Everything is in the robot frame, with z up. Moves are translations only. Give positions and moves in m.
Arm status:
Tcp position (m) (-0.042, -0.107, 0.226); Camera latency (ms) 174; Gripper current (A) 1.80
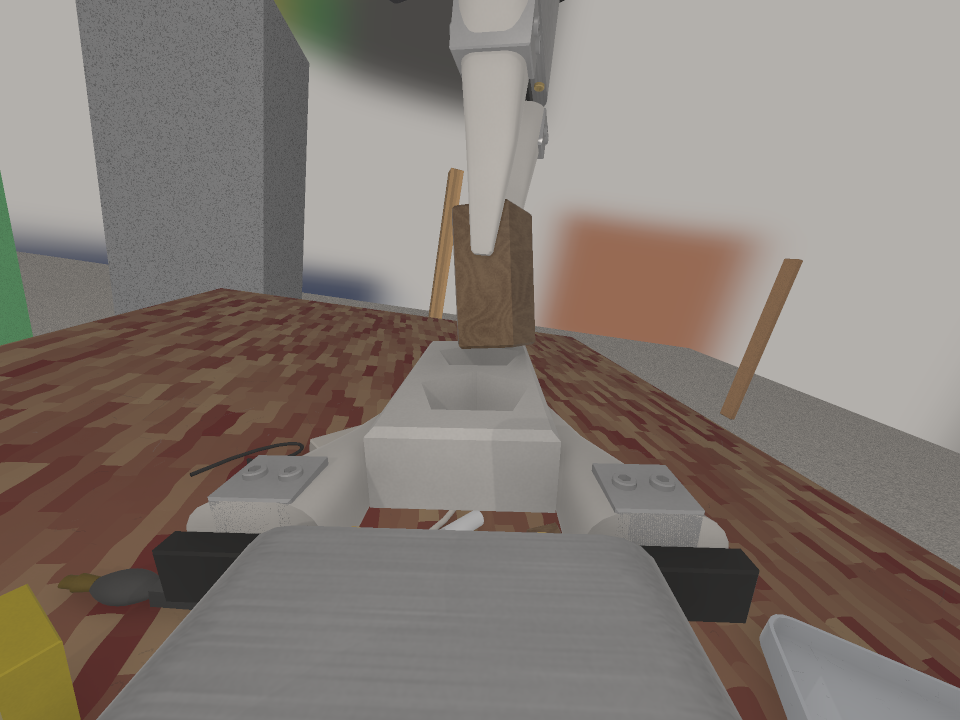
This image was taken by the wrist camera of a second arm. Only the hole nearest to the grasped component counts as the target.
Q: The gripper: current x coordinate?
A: -0.042

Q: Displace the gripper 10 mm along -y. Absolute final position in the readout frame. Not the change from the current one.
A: (-0.042, -0.117, 0.226)
